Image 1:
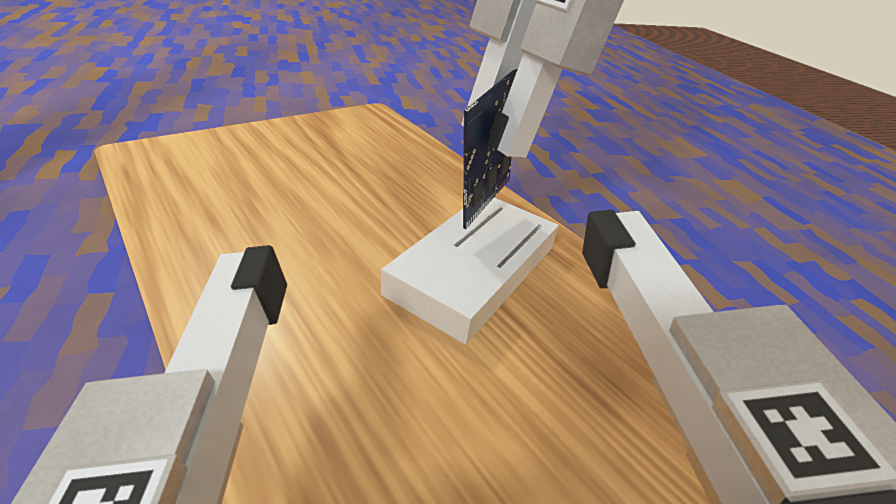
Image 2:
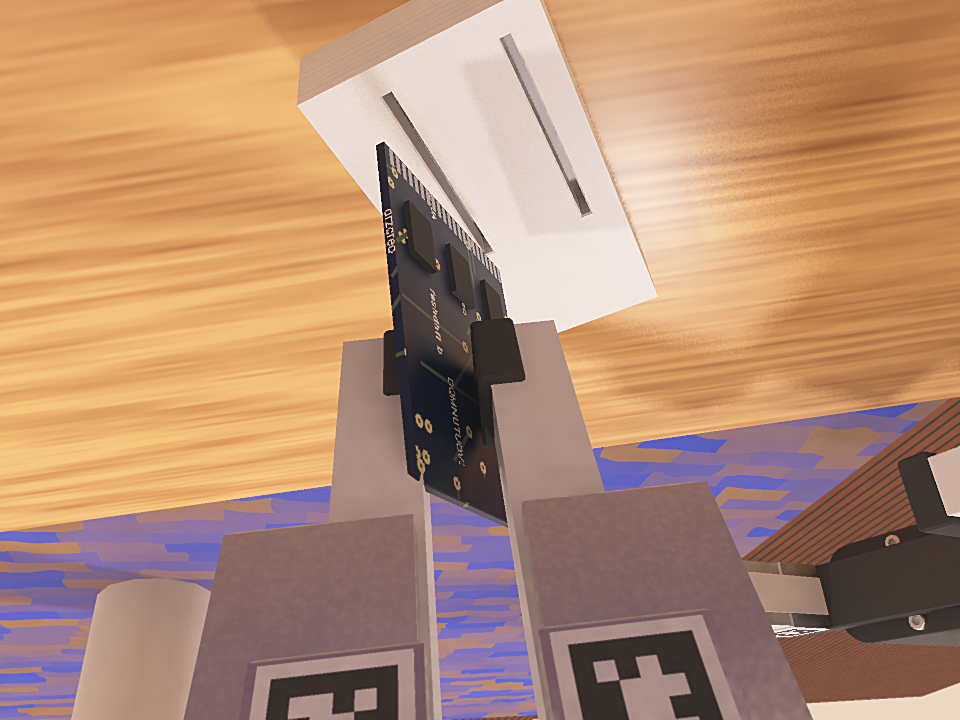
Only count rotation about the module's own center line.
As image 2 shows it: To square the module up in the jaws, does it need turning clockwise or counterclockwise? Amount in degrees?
26 degrees clockwise
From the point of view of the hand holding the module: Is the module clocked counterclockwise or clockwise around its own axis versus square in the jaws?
Counterclockwise
